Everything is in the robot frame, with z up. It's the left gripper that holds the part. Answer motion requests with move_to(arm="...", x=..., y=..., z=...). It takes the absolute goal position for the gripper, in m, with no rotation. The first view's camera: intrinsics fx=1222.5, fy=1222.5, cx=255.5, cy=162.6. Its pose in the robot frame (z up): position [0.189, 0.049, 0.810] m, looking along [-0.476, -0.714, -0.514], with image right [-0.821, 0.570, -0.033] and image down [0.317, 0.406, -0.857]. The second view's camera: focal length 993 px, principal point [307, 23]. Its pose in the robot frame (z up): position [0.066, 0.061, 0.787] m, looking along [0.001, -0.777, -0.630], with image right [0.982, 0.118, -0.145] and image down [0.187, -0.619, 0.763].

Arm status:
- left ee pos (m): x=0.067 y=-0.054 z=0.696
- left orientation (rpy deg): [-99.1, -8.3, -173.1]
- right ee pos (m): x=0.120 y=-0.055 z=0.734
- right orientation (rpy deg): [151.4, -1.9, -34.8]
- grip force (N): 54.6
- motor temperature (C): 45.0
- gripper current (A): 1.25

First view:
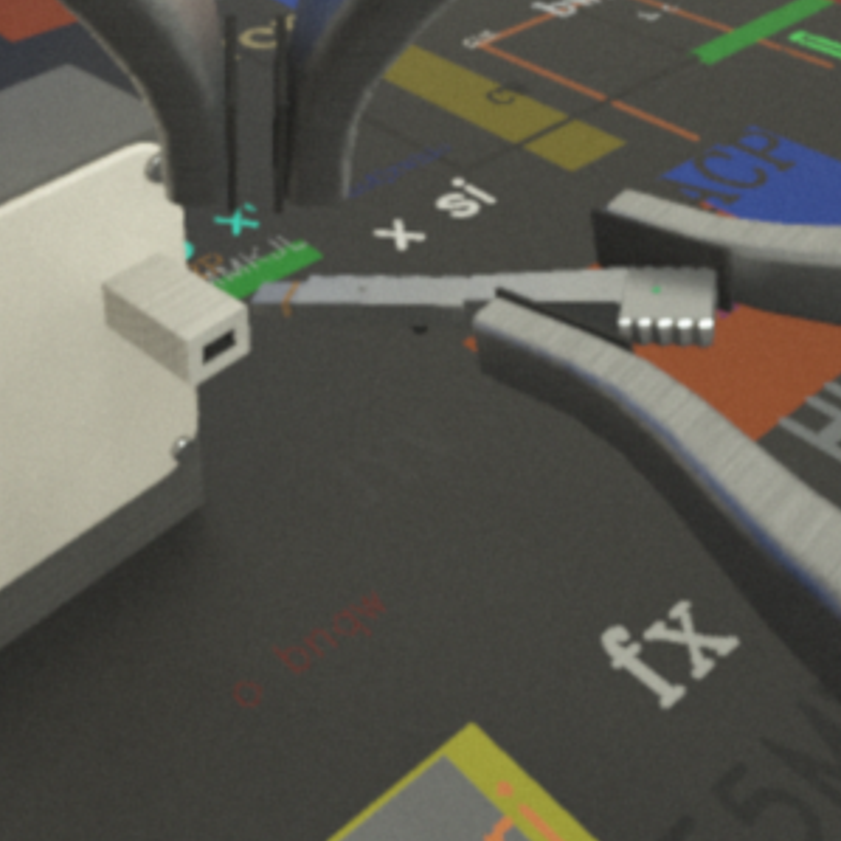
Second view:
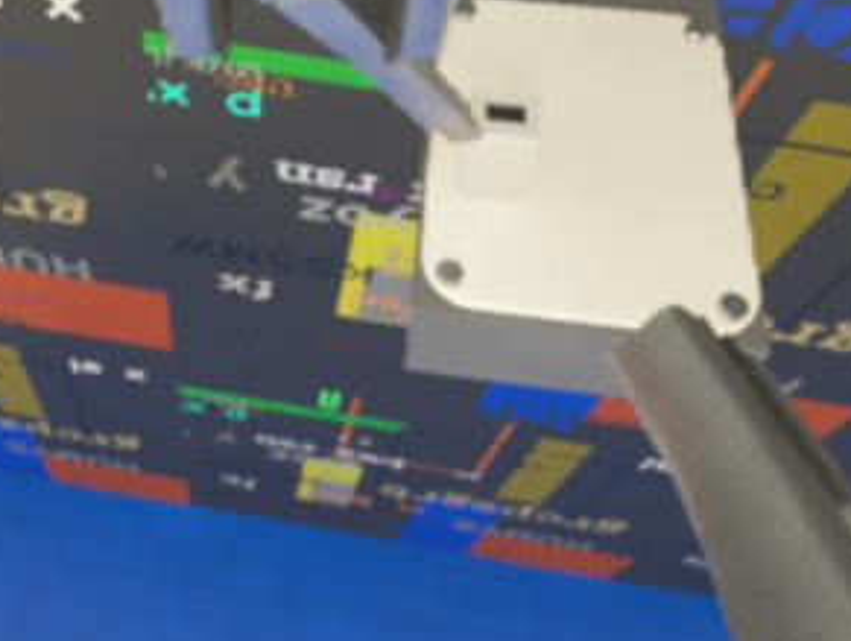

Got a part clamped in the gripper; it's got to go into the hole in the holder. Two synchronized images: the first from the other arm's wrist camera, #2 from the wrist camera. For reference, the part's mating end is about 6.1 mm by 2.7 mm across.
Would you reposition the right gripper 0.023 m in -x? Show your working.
Now at x=0.120 y=-0.055 z=0.734
Move by x=-0.023 y=0.000 z=0.000
x: 0.120 - 0.023 = 0.097
y: -0.055 + 0.000 = -0.055
z: 0.734 + 0.000 = 0.734
Answer: move_to(arm="right", x=0.097, y=-0.055, z=0.734)
